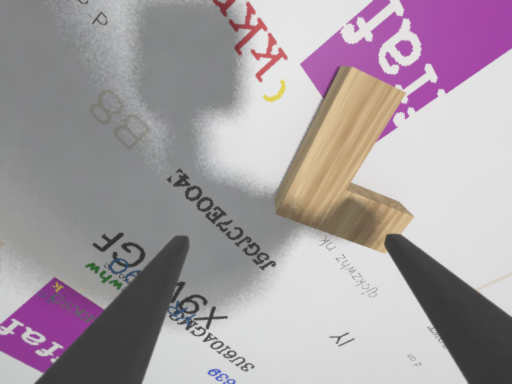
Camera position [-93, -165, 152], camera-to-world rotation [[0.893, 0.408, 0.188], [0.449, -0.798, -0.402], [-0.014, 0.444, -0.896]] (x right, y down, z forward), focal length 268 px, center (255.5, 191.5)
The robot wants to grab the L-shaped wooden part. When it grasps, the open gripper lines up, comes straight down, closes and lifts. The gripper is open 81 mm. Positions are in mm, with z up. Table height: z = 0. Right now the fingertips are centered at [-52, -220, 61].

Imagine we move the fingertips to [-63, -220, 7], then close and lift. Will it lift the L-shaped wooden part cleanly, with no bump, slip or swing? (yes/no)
no

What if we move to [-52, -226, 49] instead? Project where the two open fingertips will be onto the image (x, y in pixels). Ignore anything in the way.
[191, 233] and [366, 232]

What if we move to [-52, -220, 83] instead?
[174, 280] and [411, 279]

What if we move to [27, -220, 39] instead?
[334, 271] and [485, 270]
